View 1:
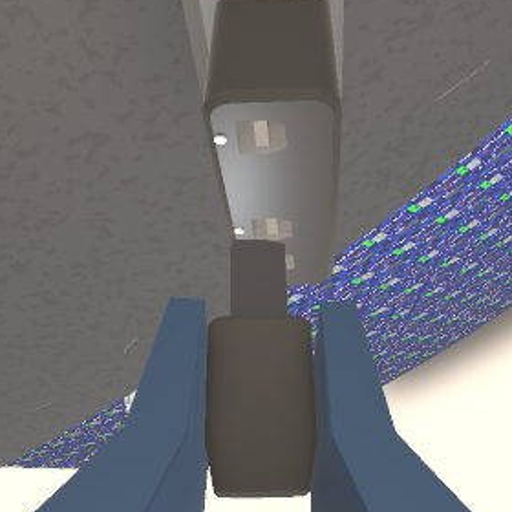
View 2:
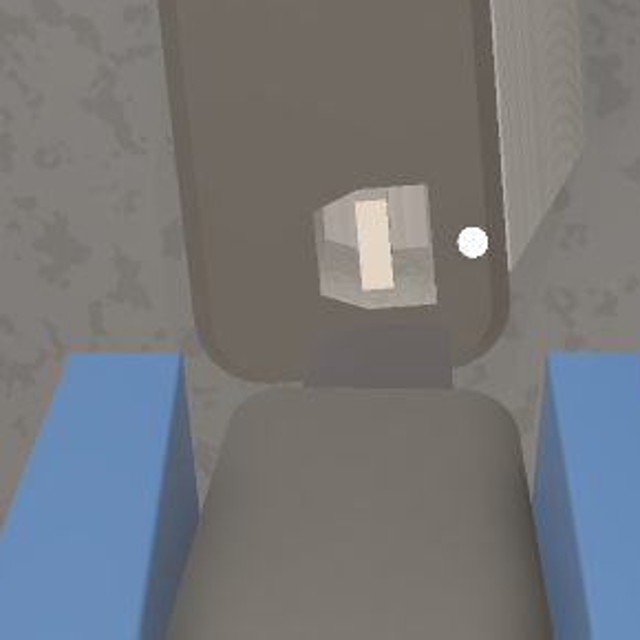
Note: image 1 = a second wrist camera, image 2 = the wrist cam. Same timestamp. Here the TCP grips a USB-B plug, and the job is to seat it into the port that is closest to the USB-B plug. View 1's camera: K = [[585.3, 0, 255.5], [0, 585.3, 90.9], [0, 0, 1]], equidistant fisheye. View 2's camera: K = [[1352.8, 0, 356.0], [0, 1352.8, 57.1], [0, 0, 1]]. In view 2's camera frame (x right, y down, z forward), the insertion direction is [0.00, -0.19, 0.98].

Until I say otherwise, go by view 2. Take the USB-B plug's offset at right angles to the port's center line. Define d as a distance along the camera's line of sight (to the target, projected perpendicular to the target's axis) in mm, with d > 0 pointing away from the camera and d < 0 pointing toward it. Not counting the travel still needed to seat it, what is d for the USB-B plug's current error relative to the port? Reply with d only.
0.7

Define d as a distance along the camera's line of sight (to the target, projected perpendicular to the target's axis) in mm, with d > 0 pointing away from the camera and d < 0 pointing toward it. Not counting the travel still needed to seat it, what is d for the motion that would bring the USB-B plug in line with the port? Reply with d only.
-0.7

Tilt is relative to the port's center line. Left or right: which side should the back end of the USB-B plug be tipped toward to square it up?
Right

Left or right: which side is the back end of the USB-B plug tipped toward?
Left
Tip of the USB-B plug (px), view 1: [258, 252]
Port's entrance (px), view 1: [261, 137]
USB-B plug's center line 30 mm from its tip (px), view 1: [261, 466]
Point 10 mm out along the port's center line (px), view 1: [260, 188]
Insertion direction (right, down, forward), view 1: [0.02, -0.72, 0.69]
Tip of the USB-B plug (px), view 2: [379, 393]
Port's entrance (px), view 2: [374, 249]
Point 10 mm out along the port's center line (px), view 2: [376, 302]
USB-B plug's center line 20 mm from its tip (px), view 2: [367, 619]
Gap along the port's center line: 21.5 mm
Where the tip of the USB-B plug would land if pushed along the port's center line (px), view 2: [375, 258]
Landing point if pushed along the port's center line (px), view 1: [261, 135]

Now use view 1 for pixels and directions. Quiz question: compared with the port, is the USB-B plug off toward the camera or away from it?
Toward it
